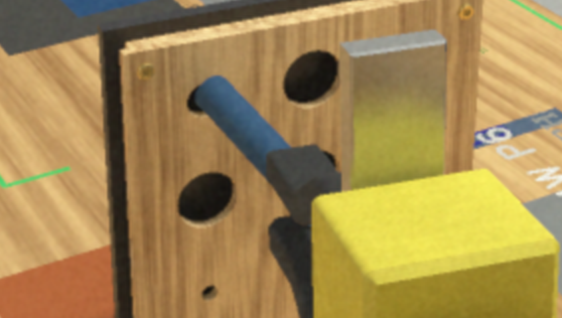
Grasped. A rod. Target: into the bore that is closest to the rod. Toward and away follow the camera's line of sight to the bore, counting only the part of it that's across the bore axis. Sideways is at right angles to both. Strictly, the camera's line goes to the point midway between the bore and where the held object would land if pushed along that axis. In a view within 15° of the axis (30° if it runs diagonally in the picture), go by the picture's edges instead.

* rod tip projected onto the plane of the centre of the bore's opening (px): x=206, y=84
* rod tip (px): x=211, y=91

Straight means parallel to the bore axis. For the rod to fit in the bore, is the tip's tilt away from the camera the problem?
No
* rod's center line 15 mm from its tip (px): x=242, y=125

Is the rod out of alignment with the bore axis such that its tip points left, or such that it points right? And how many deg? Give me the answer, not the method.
4° left

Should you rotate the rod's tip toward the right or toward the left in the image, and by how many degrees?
Toward the right, 4°
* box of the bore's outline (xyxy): [186, 83, 223, 117]

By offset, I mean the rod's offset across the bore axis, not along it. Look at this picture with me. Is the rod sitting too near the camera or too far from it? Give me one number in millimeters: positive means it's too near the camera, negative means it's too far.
+3.5 mm
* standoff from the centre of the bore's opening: 3.8 mm
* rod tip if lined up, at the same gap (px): x=210, y=107
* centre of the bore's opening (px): x=204, y=100
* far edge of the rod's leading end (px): x=219, y=102
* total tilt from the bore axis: 14°
